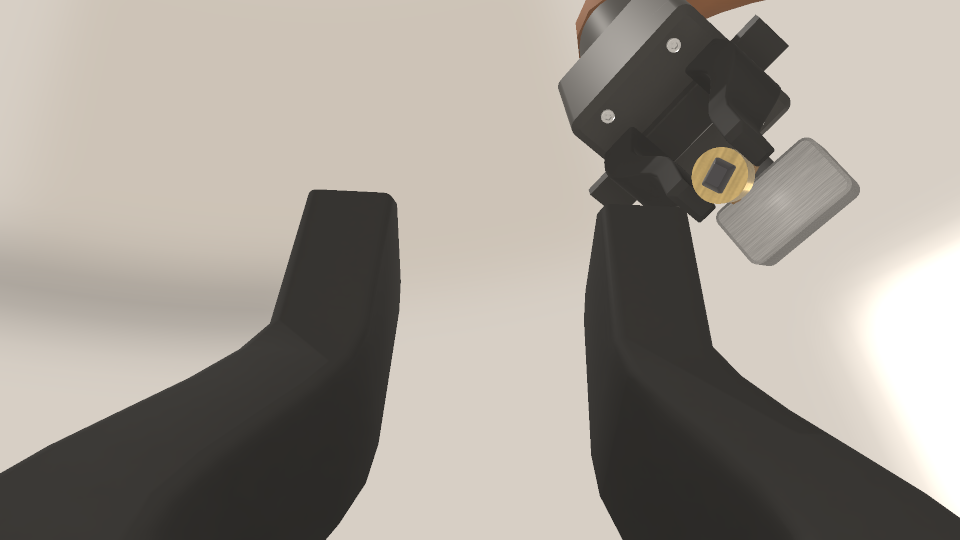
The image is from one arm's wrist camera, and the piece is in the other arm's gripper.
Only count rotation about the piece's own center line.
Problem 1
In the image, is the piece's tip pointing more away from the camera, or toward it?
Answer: toward

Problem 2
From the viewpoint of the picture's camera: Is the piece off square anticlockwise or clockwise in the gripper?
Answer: anticlockwise

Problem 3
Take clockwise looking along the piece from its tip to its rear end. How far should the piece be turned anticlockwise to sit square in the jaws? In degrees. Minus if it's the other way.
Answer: -18

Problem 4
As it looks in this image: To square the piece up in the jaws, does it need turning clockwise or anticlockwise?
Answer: clockwise
